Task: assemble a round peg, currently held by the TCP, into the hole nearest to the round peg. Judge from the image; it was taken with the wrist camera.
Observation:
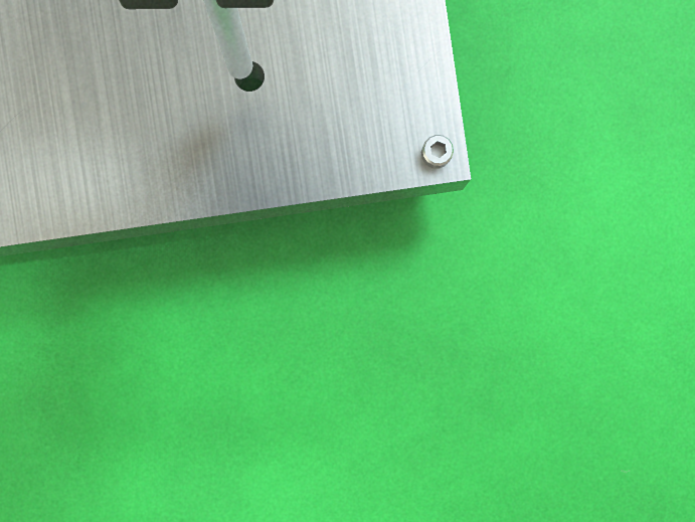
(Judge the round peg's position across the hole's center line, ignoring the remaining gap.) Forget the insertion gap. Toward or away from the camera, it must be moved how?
Away from the camera
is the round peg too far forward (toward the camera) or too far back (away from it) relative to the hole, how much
too far forward, 3 mm
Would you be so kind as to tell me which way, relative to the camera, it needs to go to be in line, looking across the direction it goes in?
Away from the camera
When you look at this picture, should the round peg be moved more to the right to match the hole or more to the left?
right
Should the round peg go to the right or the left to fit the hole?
It should go to the right.
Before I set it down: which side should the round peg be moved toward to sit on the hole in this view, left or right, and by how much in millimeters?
Right, 1 millimeter
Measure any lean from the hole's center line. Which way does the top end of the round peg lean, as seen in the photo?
Left
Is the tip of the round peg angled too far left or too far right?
Too far right
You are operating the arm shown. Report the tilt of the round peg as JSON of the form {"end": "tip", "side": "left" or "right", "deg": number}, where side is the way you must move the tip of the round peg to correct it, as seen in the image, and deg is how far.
{"end": "tip", "side": "left", "deg": 3}
